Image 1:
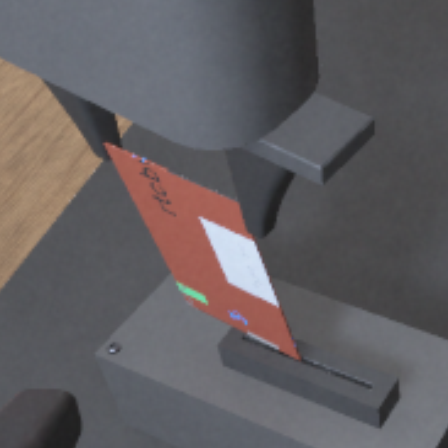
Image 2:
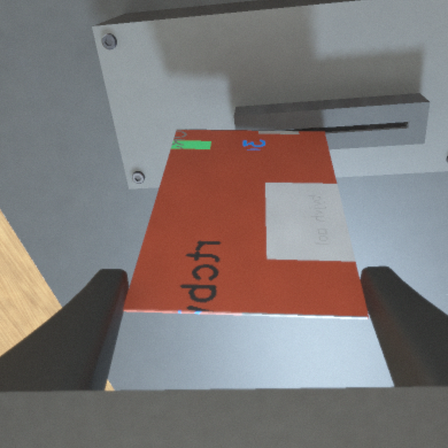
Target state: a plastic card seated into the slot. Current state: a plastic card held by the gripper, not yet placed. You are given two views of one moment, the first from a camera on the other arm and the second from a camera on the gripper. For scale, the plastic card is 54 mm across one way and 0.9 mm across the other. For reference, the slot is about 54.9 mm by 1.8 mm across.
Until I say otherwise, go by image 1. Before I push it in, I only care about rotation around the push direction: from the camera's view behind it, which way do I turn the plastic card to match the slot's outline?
Counterclockwise
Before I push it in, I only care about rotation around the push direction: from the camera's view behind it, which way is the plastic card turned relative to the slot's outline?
Clockwise
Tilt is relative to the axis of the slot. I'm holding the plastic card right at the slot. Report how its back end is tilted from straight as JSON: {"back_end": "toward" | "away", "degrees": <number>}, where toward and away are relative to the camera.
{"back_end": "toward", "degrees": 6.7}
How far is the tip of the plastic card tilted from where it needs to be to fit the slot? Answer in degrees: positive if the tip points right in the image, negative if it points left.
+5.7°
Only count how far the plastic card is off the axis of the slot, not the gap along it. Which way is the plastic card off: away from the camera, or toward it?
away
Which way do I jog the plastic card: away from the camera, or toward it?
toward
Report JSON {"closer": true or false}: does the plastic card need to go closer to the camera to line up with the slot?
{"closer": true}
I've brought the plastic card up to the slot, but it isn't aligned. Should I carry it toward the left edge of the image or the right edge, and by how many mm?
The right edge, 19.9 mm
